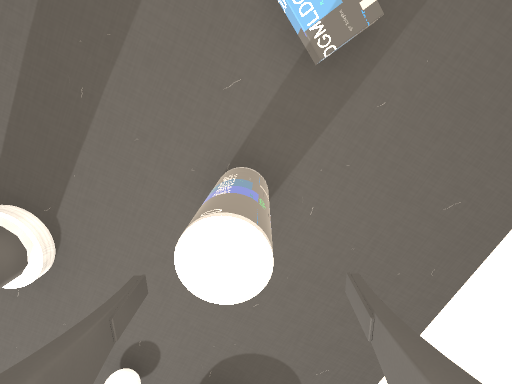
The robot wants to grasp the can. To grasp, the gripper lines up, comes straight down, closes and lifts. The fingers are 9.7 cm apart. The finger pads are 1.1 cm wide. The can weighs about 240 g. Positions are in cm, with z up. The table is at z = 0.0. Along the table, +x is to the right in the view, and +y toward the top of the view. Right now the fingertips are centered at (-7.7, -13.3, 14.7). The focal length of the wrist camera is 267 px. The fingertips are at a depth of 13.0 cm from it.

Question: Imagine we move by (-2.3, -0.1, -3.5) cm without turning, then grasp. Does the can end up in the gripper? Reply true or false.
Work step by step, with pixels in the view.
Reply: Open fingertips: (135, 250) and (291, 248)
Their height above the table: 11.1 cm
Way in: clear.
The fingers overlap it by 2.3 cm from their tips.
Width at the pads: 5.5 cm
Once gripped, the pads press on it head-on.
Weight: about 240 g
Center of mass: (235, 216), 0.5 cm horizontally from the middle of where it's gripped
The pads can hold that.
Answer: true

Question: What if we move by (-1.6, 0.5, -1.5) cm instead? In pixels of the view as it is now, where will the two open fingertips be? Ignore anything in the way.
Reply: (128, 258) and (308, 256)

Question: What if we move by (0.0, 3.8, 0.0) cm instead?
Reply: (137, 211) and (353, 208)

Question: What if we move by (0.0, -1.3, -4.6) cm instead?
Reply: (177, 259) and (323, 258)

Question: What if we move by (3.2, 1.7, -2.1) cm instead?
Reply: (217, 234) and (397, 231)

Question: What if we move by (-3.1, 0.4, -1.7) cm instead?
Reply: (103, 257) and (278, 255)

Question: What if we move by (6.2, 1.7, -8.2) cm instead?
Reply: (269, 200) and (397, 198)

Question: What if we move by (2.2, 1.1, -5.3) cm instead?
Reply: (209, 223) and (356, 220)

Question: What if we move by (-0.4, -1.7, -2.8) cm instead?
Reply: (163, 279) and (322, 278)
